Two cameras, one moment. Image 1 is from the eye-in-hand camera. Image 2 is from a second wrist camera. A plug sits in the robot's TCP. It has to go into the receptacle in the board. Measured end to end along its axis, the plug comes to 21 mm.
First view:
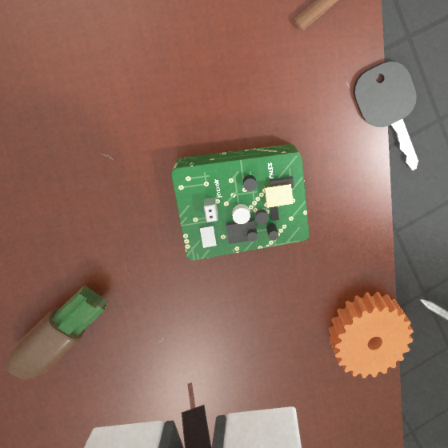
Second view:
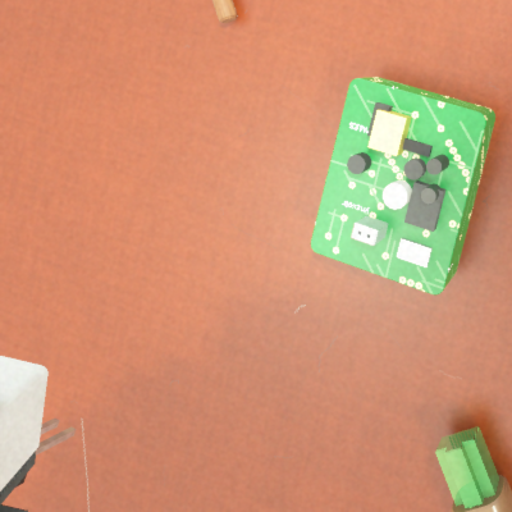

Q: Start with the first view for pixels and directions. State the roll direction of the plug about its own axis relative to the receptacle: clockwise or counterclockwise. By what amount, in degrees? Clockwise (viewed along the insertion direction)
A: 2 deg clockwise
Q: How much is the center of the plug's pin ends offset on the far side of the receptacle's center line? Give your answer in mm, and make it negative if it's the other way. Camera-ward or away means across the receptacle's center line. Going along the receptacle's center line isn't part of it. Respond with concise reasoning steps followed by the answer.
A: The first view: tip at (190, 390), receptacle at (210, 213)
The second view: tip at (64, 426), receptacle at (363, 234)
Let g be the gap along the axis, d the offset away from the first view's camera, and s the offset to the right in the first view
s ≈ -1.4 mm
In the first view it looks 31.4 mm out along the axis: 0.38 g + 0.92 d + 0.01 s = 31.4
In the second view it looks 41.3 mm out along the axis: 0.44 g - 0.42 d - 0.8 s = 41.3
Solving: g = 88.9 mm, d = -2.6 mm
Answer: -2.6
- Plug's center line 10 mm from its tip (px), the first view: (196, 435)
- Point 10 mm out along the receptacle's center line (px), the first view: (209, 224)
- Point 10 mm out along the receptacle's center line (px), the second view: (348, 245)
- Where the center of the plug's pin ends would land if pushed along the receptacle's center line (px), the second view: (352, 234)
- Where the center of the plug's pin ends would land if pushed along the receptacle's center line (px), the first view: (207, 207)
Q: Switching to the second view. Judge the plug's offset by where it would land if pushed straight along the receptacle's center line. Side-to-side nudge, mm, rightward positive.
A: 3.0 mm
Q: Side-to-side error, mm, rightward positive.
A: -3.0 mm
